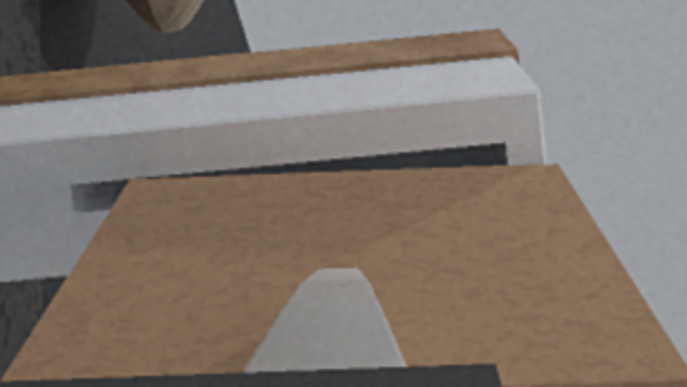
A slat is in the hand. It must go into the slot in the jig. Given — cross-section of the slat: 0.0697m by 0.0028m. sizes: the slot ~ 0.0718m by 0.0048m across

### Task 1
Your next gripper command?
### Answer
Turn the slat 3° counterclockwise, as seen from its back end. Move the slat 9.0 mm left. Then slide it straight in.
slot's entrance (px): (289, 178)
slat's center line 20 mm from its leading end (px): (343, 219)
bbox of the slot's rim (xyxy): [70, 142, 508, 213]

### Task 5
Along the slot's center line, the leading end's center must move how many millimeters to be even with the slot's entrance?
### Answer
Can't tell exactly when looking along the axis: probably 0 to 12 mm. A look from the side would settle it.
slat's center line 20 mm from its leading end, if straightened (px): (343, 215)
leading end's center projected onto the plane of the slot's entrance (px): (344, 177)
